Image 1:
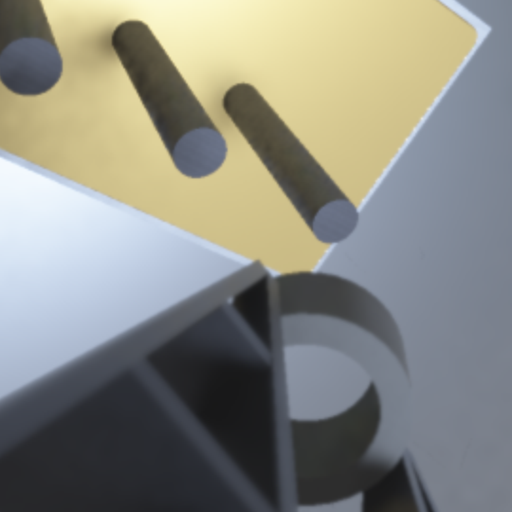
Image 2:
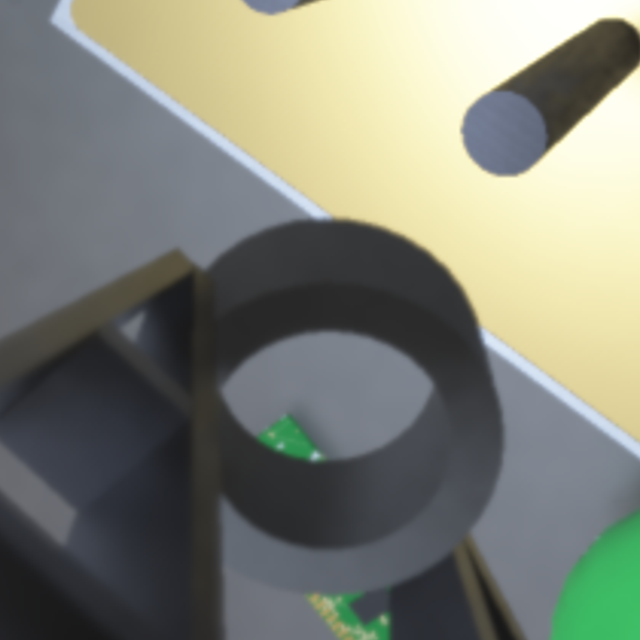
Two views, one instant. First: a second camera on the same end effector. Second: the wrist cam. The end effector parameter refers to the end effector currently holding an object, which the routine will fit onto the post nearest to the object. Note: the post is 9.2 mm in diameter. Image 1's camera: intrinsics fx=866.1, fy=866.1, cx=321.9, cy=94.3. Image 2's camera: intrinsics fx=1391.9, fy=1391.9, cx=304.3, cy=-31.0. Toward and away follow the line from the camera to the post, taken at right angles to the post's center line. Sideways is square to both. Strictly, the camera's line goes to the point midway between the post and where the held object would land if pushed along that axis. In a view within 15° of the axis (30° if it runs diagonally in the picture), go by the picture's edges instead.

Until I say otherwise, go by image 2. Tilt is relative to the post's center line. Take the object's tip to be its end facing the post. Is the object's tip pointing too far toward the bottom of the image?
No
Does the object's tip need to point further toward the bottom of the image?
Yes
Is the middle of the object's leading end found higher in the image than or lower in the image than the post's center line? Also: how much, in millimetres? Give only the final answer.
Lower, 2.9 mm
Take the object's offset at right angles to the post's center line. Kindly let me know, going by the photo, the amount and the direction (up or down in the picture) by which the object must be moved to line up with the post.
Up, 2.9 mm
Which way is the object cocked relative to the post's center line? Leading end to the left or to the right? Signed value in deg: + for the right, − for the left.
-23
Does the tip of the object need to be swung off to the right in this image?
Yes.
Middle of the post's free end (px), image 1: (200, 153)
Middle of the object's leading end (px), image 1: (307, 360)
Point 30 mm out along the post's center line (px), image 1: (257, 249)
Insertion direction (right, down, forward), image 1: [-0.38, -0.38, 0.85]
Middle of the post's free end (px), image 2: (503, 134)
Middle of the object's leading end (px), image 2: (326, 362)
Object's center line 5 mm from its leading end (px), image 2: (327, 402)
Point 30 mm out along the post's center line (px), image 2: (408, 208)
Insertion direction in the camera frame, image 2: [0.40, -0.10, 0.91]
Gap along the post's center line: 56.8 mm
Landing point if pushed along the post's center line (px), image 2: (535, 164)
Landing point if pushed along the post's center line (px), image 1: (180, 138)
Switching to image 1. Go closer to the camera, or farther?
Farther.
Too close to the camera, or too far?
Too close.
